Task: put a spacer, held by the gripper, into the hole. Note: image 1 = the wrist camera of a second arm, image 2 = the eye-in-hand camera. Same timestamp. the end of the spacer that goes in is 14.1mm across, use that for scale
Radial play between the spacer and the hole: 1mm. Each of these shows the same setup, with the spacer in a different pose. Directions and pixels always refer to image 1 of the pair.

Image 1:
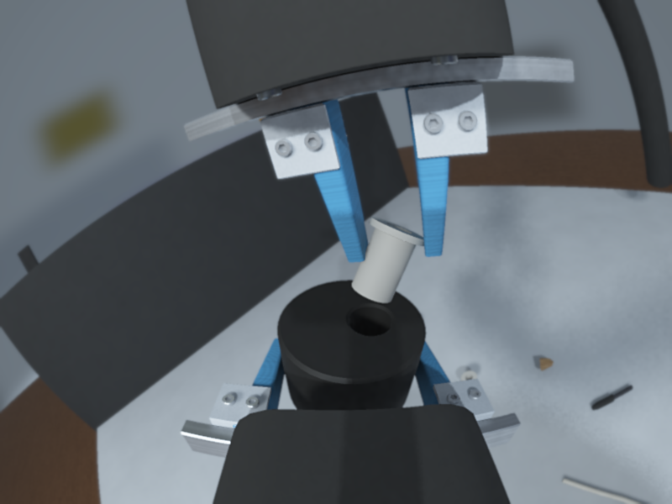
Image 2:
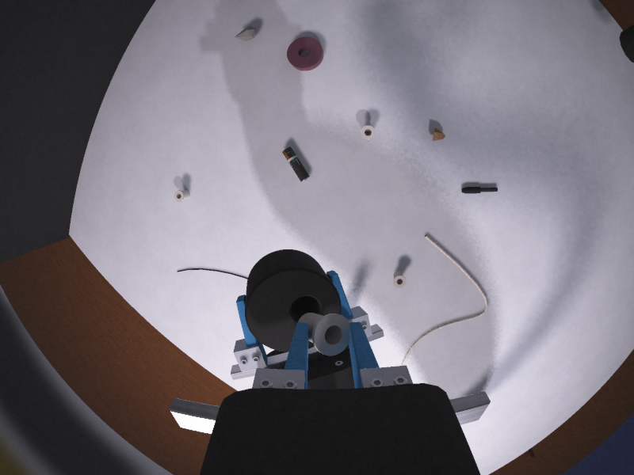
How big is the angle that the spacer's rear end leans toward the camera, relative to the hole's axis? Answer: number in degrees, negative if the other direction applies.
-17
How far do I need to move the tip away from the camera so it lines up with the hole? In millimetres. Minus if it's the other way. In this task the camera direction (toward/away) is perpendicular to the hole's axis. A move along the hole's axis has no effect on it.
2.1
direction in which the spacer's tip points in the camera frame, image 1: [-0.35, 0.91, 0.21]
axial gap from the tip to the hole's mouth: 13.9 mm

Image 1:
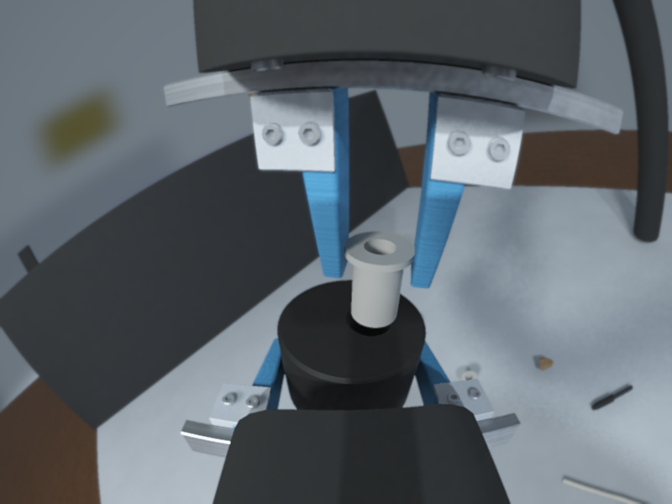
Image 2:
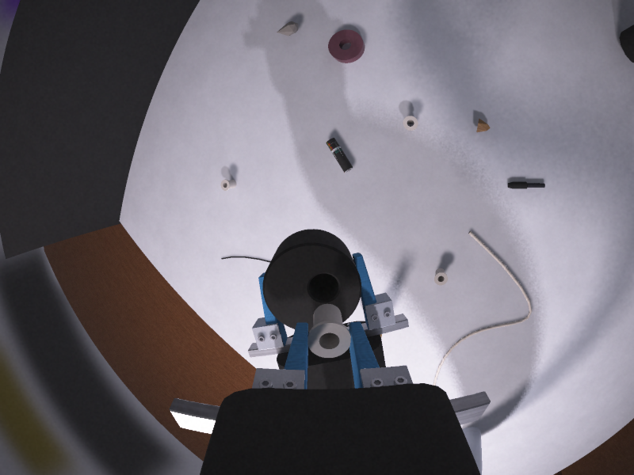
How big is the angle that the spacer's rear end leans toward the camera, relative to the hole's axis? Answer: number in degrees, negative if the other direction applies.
0
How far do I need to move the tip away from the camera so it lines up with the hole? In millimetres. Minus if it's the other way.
10.3
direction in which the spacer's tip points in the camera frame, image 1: [0.00, 0.89, 0.46]
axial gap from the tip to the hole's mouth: 12.4 mm

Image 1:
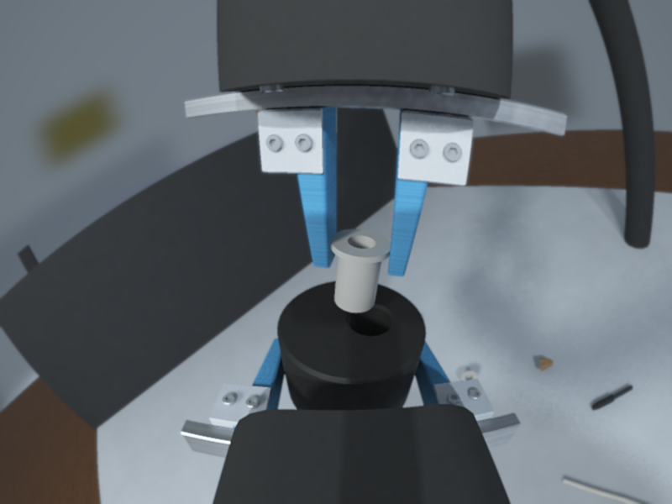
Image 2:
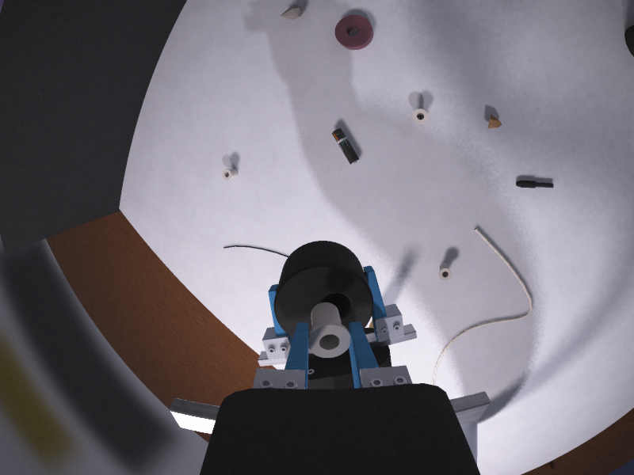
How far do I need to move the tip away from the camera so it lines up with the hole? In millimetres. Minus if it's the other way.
-1.2
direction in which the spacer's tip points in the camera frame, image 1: [-0.06, 0.89, 0.46]
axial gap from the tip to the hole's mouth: 7.6 mm

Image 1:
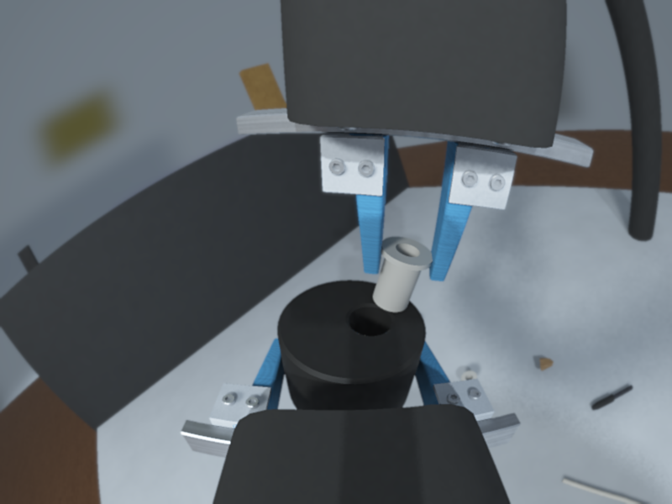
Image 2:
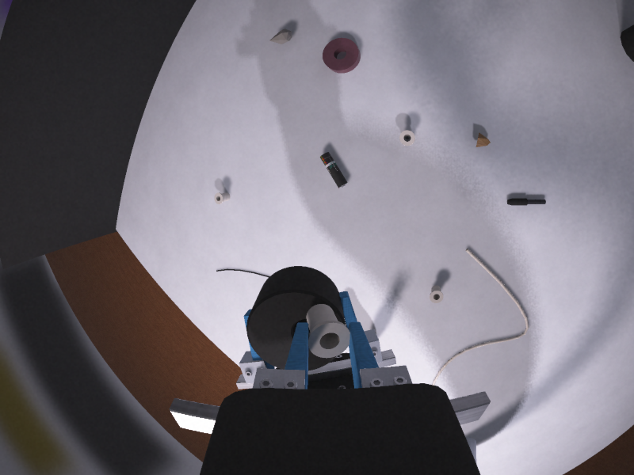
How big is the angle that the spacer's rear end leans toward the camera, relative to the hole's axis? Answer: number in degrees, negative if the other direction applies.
0
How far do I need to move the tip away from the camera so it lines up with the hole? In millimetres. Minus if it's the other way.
-10.9
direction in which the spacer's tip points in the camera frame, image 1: [-0.17, 0.86, 0.49]
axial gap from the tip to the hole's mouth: 1.3 mm

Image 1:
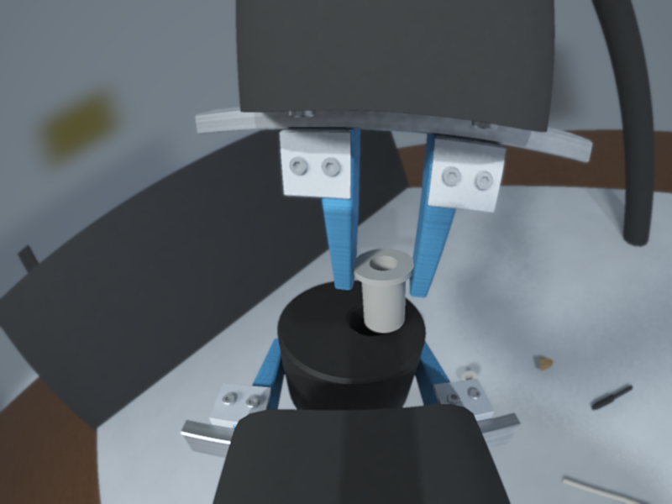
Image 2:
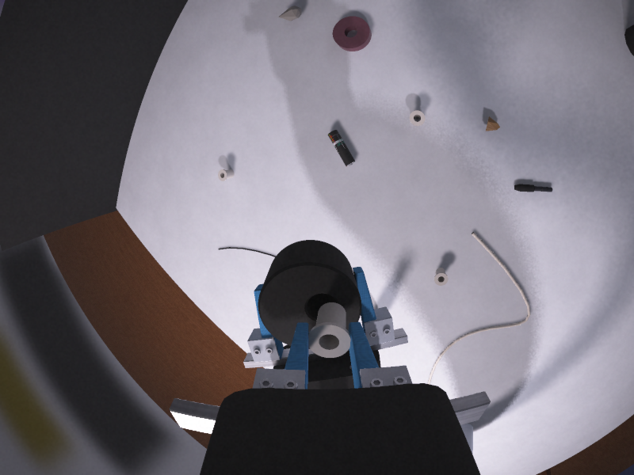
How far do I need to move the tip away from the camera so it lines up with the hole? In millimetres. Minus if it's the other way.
2.1
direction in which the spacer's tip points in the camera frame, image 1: [0.11, 0.89, 0.44]
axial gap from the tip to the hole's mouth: 2.7 mm
